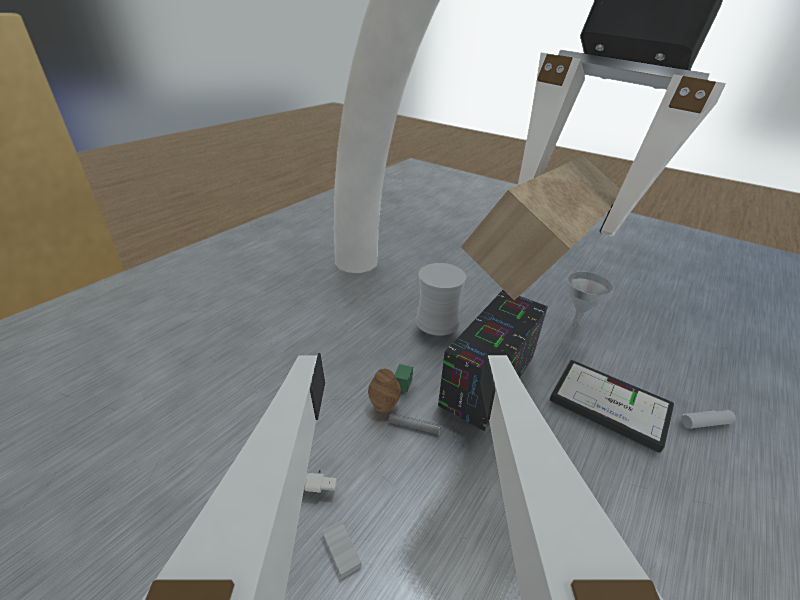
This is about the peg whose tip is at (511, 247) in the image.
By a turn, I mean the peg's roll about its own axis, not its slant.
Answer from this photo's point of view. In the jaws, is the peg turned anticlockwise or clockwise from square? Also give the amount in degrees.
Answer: Clockwise, 25°

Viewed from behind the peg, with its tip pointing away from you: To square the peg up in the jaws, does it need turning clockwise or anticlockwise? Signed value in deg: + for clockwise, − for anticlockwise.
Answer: 25

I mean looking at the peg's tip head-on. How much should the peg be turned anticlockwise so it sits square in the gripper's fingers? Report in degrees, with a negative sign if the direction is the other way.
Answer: 25
